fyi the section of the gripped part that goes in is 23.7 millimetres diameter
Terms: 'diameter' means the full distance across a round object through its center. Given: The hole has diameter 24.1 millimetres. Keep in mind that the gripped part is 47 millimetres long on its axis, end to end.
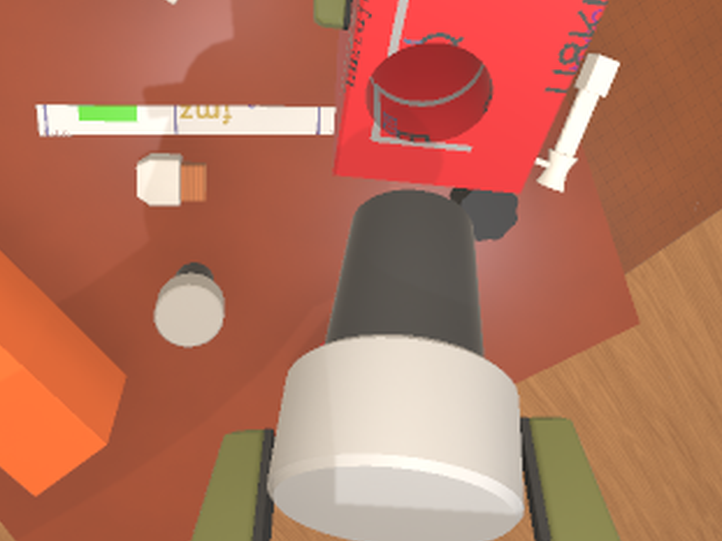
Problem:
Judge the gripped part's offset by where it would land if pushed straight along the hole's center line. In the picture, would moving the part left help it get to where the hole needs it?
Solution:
No

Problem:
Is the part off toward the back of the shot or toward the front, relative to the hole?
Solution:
Toward the back

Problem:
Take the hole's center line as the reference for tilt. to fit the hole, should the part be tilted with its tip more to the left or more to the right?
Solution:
left

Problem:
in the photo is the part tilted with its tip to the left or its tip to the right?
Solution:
right

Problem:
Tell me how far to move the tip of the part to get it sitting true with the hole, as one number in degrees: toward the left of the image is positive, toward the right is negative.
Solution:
5.8°
